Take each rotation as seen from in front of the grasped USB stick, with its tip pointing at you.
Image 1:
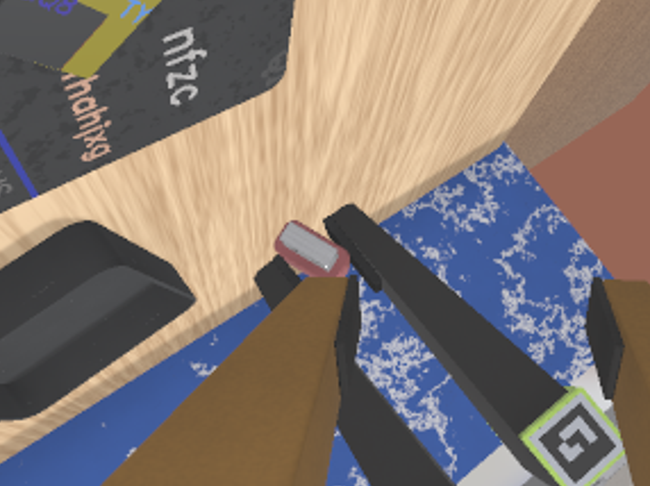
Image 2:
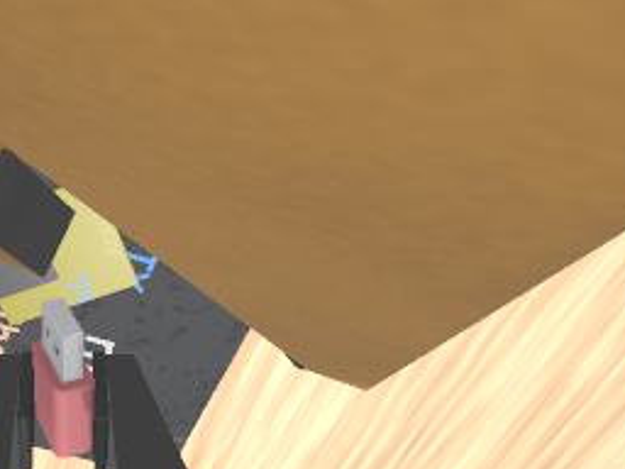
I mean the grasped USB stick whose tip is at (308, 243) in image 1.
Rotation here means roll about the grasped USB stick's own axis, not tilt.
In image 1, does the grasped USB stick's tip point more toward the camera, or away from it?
toward

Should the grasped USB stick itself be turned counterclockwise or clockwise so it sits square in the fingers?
clockwise
